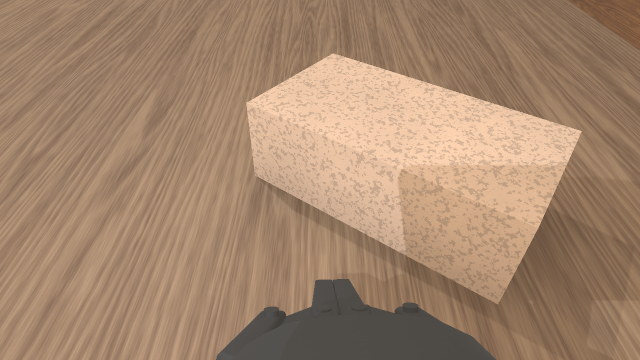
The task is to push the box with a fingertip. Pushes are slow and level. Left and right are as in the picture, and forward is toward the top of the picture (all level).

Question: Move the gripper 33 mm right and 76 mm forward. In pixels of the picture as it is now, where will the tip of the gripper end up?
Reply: [392, 177]

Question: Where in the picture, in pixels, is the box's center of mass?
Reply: [400, 155]

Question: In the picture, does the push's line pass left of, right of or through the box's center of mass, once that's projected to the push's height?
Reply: Through it

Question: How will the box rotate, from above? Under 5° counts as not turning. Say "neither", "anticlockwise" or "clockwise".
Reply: neither

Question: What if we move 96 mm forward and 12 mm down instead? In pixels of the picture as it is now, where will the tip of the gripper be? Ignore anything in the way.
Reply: [328, 170]

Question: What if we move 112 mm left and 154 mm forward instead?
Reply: [160, 99]

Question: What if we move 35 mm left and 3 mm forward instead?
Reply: [242, 296]

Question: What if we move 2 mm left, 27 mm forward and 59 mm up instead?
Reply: [330, 136]

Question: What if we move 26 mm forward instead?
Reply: [331, 250]
